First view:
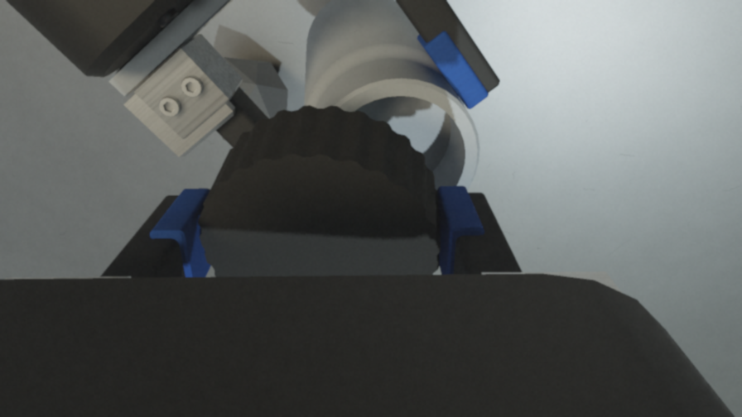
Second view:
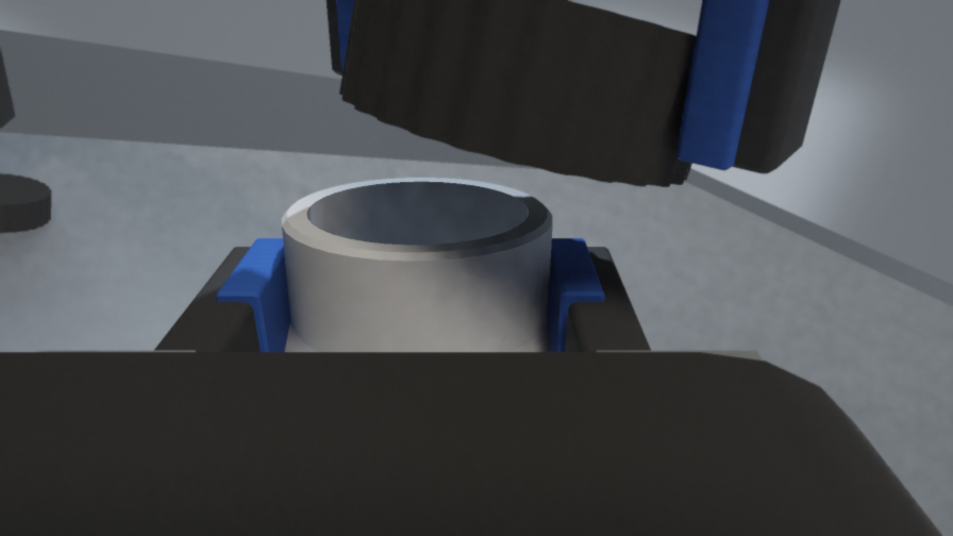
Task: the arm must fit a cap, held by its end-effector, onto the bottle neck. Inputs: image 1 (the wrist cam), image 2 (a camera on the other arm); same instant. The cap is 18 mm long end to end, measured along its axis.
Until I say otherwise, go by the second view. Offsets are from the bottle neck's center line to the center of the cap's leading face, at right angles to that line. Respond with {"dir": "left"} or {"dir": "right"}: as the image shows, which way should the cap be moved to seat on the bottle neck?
{"dir": "left"}
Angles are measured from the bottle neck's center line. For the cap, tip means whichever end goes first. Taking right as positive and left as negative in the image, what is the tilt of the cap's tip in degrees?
-12.4°
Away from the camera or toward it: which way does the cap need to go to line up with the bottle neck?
away
